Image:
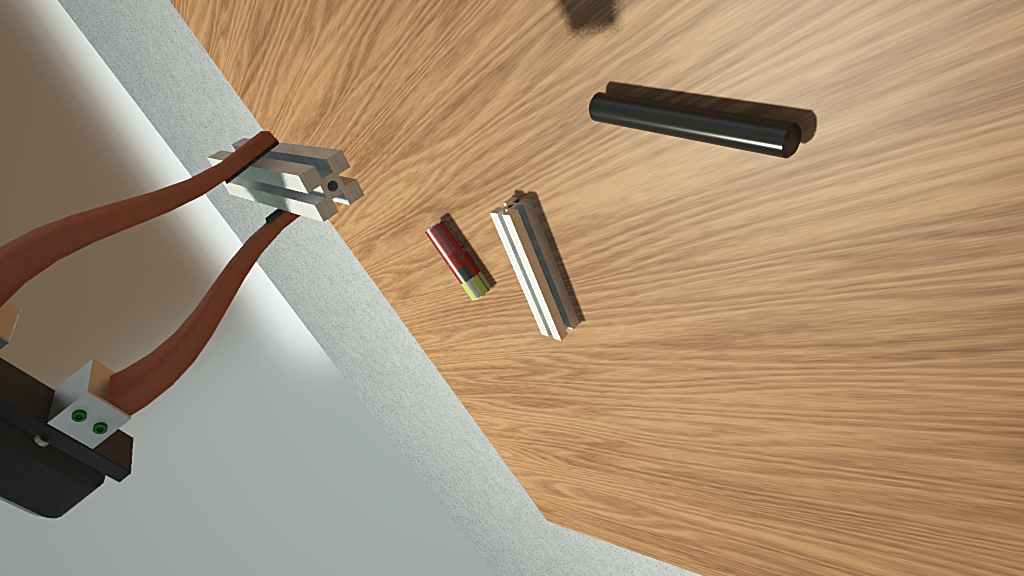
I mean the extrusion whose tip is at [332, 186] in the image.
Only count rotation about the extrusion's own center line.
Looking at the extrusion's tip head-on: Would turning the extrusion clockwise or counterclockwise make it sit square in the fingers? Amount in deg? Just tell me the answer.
counterclockwise, 14 degrees
